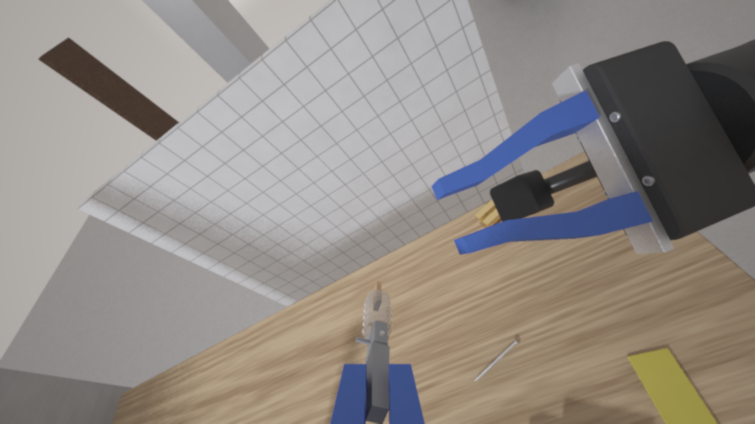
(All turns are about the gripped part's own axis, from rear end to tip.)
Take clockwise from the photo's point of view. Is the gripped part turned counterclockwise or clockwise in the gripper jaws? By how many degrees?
clockwise, 17 degrees
